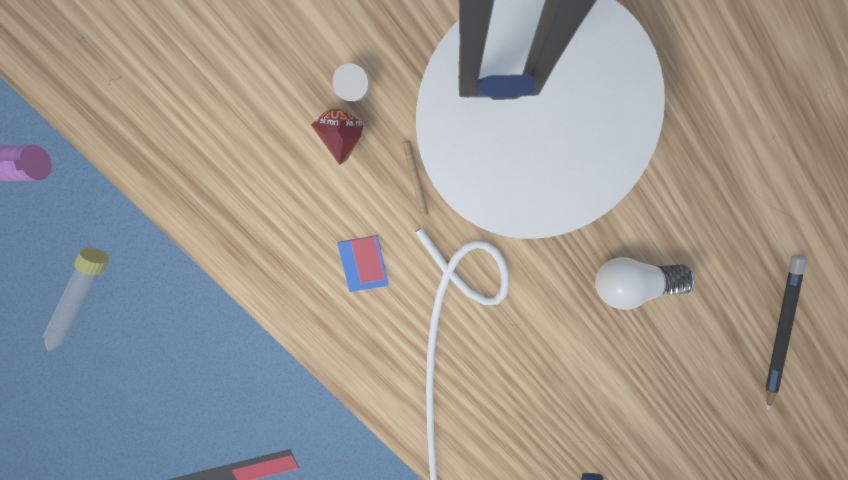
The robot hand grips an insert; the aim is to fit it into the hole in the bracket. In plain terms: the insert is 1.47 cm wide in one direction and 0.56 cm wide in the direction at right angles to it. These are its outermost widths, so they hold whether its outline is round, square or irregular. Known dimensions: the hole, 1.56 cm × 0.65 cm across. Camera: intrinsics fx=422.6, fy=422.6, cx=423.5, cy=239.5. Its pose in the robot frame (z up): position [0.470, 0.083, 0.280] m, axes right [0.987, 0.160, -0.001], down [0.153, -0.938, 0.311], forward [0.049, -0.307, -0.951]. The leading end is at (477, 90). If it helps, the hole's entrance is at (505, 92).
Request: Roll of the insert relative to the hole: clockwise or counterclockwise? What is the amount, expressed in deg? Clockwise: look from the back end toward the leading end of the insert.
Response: 1° clockwise
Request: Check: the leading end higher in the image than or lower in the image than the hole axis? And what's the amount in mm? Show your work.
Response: Leading end at (477, 90), hole at (505, 92)
Gap along the axis ≈ 7.7 mm
Pushed straight in, it lands at (475, 91)
Its miss has a component of 0.9 px toward the top of the picture
Scale that way ≈ 2.36 px/mm
Offset = 0.9 / 2.36 = 0.4 mm
Final answer: 0.4 mm higher
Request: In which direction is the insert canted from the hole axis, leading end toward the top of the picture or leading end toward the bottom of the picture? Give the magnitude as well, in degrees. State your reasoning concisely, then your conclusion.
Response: Leading end at (477, 90)
50 mm back along its center line: (495, 87)
If it were straight, that would be at (496, 86)
The difference has a component of 1.1 px toward the bottom of the picture
At about 3.33 px/mm, that's 1.1 / 3.33 = 0.3 mm
Its back end leans asin(0.3 / 50) = 0° that way
Final answer: 0°
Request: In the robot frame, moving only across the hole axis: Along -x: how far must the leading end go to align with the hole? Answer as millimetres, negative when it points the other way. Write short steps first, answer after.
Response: Move right ≈ 13.6 mm, along [0.99, 0.16, 0.00]
Move toward the bottom of the picture ≈ 0.4 mm, along [0.16, -0.99, 0.00]
x: 13.6 × 0.99 + 0.4 × 0.16 = 13.5 mm
Final answer: -13.5
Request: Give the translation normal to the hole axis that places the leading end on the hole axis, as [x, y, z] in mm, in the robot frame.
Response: [13.4, 1.8, 0.0]
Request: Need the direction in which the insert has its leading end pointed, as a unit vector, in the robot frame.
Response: [0.00, 0.01, -1.00]
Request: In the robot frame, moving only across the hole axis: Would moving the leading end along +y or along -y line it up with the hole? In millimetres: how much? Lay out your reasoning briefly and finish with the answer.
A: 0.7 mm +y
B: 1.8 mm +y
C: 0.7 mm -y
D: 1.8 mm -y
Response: Move right ≈ 13.6 mm, along [0.99, 0.16, 0.00]
Move toward the bottom of the picture ≈ 0.4 mm, along [0.16, -0.99, 0.00]
y: 13.6 × 0.16 + 0.4 × -0.99 = 1.8 mm
Final answer: B
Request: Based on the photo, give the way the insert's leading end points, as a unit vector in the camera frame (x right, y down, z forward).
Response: [0.00, -0.32, 0.95]
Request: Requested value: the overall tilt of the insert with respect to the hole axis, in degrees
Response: 0
